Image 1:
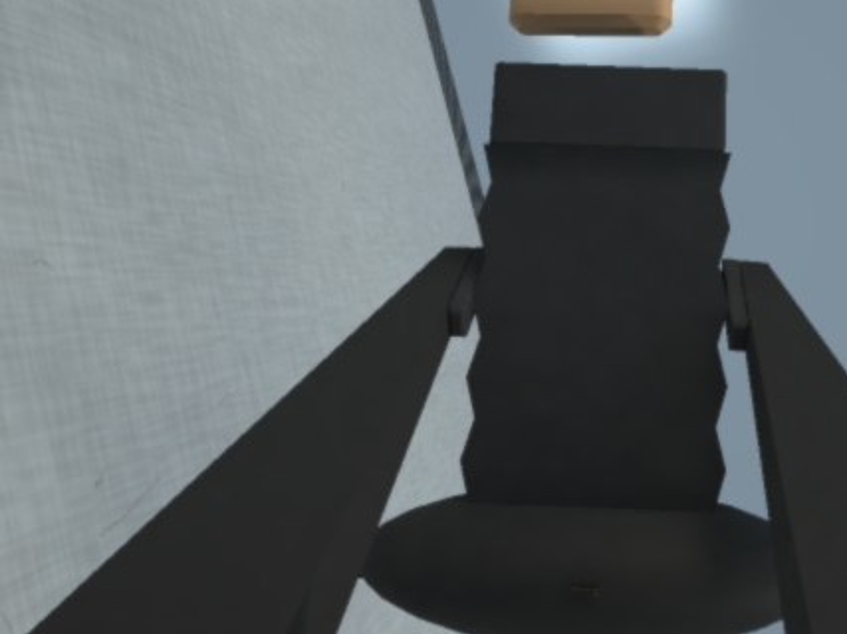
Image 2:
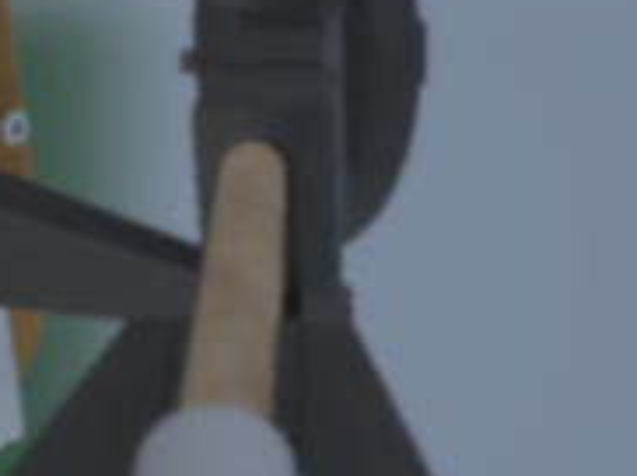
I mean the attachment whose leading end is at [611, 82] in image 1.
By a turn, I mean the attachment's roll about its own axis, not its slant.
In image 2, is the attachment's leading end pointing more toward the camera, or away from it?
toward
